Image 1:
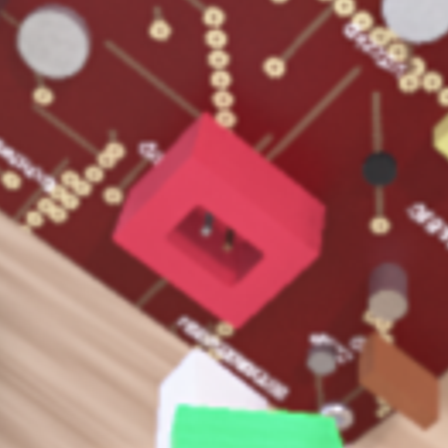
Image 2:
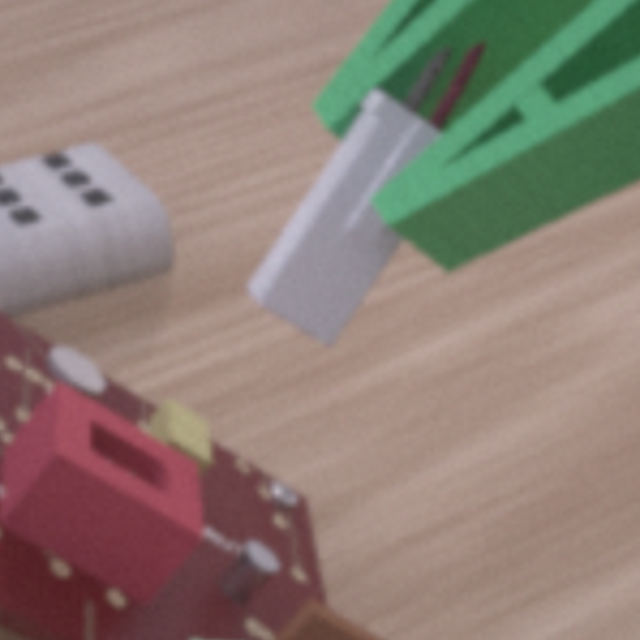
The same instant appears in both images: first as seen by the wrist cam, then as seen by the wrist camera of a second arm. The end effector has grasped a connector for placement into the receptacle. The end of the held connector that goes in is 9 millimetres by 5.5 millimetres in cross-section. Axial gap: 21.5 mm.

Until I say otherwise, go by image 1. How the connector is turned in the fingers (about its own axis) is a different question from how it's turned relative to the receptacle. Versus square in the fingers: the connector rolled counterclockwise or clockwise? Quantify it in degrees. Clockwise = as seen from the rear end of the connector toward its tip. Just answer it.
32 deg clockwise
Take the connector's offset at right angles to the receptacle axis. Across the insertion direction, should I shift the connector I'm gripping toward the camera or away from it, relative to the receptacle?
I should shift it toward the camera.
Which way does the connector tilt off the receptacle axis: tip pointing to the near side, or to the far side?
Far side
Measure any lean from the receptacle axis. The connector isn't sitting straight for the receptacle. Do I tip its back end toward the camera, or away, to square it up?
Away
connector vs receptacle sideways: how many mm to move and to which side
3.1 mm, left
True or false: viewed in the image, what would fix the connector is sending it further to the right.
False
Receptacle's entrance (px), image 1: [214, 246]
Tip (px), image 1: [214, 393]
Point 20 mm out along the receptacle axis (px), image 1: [187, 363]
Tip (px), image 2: [288, 319]
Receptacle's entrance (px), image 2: [130, 457]
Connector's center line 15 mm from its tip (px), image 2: [375, 187]
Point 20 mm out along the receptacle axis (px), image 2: [249, 311]
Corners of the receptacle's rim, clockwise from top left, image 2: [89, 418], [168, 464], [170, 497], [90, 450]
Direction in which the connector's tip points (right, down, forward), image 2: [-0.55, 0.81, 0.19]
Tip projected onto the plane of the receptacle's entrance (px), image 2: [159, 474]
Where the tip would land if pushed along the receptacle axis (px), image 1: [240, 266]
